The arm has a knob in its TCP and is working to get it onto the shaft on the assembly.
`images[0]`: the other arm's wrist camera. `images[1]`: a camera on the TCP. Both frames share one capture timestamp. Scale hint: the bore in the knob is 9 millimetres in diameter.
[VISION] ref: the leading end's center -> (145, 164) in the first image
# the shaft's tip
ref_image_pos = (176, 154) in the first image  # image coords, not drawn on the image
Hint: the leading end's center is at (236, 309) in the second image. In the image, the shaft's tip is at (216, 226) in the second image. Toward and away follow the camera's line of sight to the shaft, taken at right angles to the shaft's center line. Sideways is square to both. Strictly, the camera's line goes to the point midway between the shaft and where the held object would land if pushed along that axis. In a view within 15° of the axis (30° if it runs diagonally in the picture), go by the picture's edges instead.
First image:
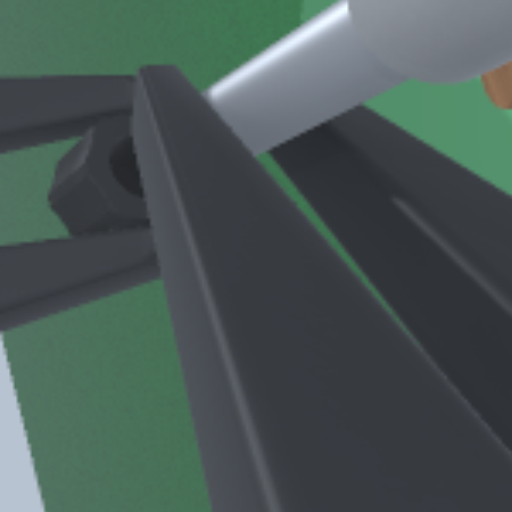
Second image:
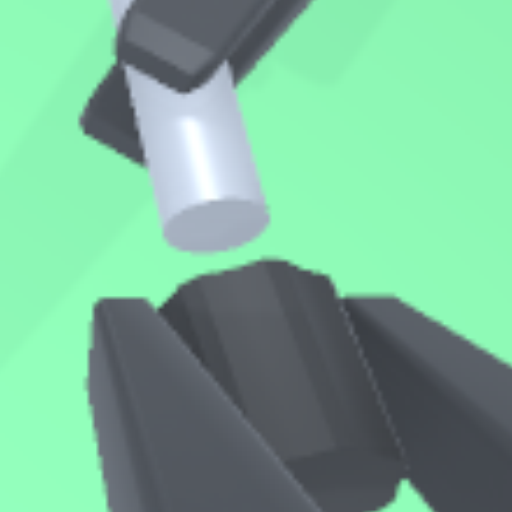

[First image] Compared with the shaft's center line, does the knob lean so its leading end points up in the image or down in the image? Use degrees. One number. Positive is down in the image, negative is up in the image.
-3

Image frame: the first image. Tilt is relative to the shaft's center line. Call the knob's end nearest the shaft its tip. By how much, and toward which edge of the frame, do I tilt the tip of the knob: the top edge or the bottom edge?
3° toward the bottom edge

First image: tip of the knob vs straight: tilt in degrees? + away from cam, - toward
+4°

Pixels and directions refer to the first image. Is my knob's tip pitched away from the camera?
Yes.

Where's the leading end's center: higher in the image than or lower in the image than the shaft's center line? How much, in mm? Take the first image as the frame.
higher, 0.9 mm

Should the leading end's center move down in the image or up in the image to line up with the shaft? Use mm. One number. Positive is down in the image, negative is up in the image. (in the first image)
0.9

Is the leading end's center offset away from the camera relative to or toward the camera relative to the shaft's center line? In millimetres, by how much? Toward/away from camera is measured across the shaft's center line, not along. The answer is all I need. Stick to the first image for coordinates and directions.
toward, 0.6 mm
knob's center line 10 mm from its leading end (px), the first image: (119, 183)
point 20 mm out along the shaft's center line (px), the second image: (268, 434)
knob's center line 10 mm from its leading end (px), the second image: (275, 414)
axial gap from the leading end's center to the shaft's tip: 8.9 mm
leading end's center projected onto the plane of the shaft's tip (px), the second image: (214, 220)
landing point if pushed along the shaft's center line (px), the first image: (167, 150)
